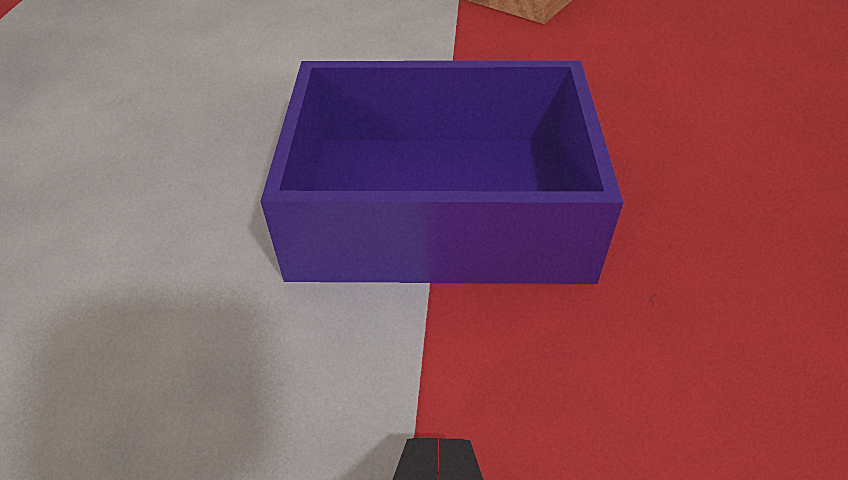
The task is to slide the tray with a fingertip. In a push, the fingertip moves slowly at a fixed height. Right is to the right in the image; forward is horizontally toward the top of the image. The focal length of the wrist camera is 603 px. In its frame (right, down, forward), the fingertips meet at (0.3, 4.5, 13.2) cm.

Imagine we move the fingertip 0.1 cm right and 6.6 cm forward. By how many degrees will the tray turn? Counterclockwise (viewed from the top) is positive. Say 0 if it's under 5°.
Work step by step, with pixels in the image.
The push goes from (438, 447) to (439, 229).
In the image, it goes mostly up.
The center of mass is at (440, 175). Projected to the push's height, it's at (440, 182).
The push's line passes through the center of mass.
Pushing up, through the center of mass, slides it with almost no turn.
Answer: 0

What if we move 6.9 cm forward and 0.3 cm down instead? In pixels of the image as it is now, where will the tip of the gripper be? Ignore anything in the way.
(434, 228)

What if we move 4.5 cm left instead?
(231, 448)
